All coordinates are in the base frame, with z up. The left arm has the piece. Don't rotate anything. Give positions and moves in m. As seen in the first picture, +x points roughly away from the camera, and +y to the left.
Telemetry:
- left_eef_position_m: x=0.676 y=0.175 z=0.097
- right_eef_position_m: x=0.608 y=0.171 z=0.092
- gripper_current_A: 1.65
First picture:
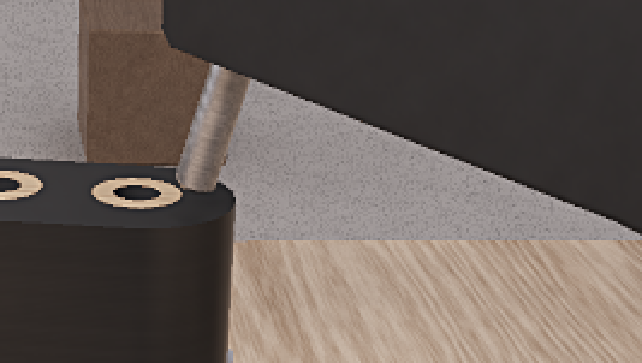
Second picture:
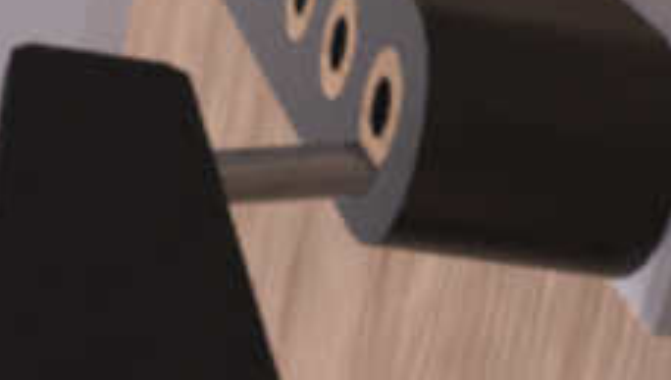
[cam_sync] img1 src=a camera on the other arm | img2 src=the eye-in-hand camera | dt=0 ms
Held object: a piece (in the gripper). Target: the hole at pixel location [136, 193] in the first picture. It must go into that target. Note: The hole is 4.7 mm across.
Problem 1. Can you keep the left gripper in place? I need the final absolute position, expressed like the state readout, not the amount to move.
x=0.676 y=0.175 z=0.097
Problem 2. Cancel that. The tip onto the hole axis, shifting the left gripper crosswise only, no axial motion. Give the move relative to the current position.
x=0.003 y=0.006 z=0.000
